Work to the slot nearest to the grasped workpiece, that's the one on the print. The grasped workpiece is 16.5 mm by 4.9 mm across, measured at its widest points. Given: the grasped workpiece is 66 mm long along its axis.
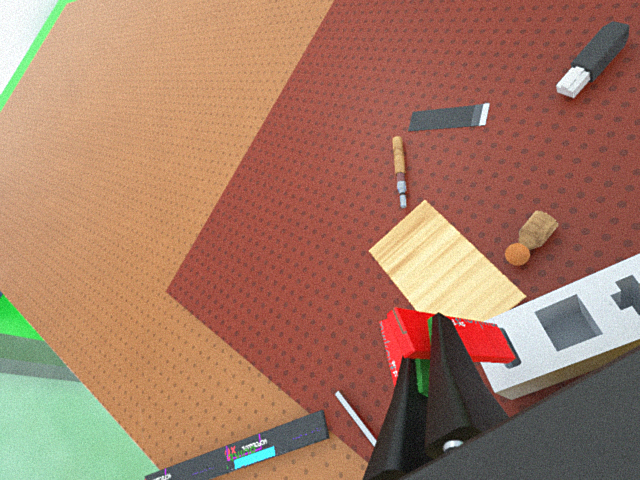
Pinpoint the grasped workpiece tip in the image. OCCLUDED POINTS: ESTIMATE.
(502, 343)
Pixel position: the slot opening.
(505, 347)
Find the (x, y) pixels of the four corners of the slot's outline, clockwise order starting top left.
(488, 332), (503, 326), (522, 363), (507, 370)
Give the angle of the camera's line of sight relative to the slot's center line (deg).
13.5 degrees
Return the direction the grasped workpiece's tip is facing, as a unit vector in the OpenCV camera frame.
[0.77, 0.20, 0.60]
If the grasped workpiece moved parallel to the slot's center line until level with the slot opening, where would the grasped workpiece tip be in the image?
(512, 352)
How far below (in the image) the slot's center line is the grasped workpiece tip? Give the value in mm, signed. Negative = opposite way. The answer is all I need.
3
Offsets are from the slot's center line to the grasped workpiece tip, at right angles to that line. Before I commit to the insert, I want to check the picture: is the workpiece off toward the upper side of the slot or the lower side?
It's off toward the lower side in the picture.
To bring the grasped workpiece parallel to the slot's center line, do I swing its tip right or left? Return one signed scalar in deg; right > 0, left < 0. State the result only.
-18.8
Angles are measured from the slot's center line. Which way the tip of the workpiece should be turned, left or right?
It should be turned to the left.
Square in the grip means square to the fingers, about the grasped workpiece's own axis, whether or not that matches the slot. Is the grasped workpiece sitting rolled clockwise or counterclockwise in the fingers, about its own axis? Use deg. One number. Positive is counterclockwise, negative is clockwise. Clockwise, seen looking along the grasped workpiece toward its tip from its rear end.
-2.7
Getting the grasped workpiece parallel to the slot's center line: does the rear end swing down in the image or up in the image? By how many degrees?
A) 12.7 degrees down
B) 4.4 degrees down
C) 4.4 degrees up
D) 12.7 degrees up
C
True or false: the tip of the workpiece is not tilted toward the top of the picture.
False
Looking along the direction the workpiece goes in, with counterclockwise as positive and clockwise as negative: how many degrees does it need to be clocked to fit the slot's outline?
-3.2°
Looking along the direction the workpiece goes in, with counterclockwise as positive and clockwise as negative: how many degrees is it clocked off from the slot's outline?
3.2°
